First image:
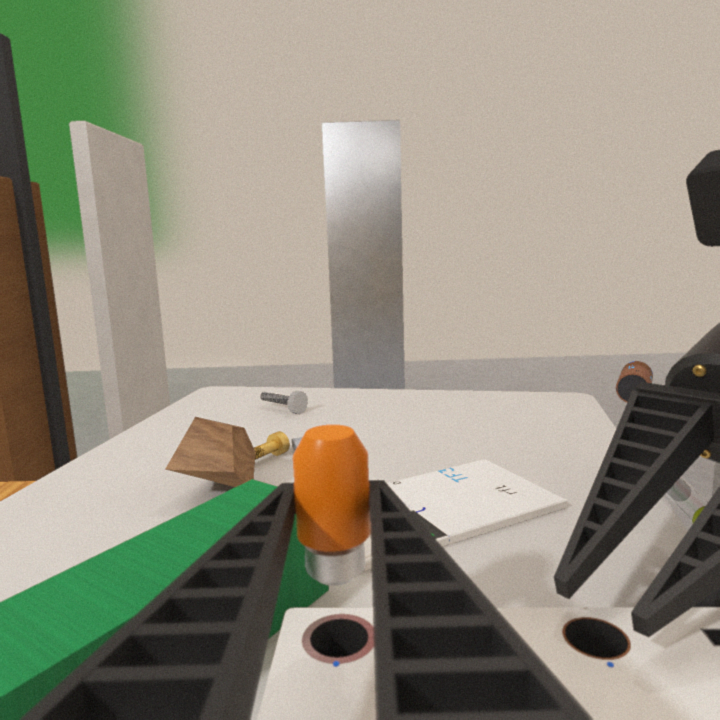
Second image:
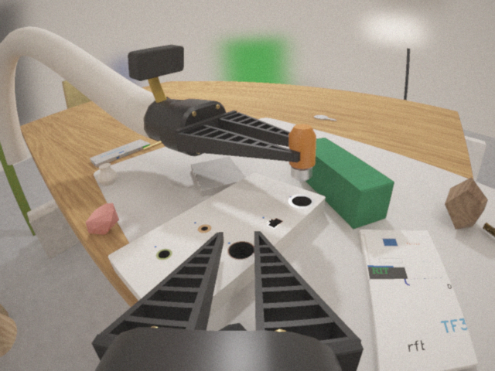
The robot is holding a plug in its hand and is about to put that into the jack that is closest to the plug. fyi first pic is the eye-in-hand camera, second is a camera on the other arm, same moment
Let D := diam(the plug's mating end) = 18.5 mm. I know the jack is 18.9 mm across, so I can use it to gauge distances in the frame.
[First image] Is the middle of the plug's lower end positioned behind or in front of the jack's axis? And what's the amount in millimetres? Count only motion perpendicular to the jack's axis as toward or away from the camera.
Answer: in front, 2 mm
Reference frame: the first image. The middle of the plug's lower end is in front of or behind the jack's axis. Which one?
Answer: in front
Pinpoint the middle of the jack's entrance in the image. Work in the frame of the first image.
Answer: x=339, y=637
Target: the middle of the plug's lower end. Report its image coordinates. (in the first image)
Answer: x=336, y=573
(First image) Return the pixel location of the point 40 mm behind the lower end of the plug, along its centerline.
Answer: x=330, y=451
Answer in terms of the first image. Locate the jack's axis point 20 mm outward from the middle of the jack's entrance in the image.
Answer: x=336, y=581
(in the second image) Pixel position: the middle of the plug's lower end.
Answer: x=301, y=177
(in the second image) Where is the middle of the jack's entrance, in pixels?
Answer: x=301, y=201
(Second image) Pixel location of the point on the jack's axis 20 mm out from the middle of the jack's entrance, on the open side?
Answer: x=302, y=181
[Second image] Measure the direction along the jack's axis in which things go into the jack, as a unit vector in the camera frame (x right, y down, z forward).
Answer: [0.05, 0.89, 0.46]
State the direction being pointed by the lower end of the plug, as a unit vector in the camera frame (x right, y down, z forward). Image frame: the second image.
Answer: [0.05, 0.89, 0.46]
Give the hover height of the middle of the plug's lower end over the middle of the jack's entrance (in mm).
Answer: 24 mm
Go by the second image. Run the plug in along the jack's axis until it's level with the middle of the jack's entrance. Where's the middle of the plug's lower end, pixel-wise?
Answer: x=300, y=200
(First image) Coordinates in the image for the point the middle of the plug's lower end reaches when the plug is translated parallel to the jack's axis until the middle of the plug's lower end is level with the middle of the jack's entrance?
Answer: x=339, y=640
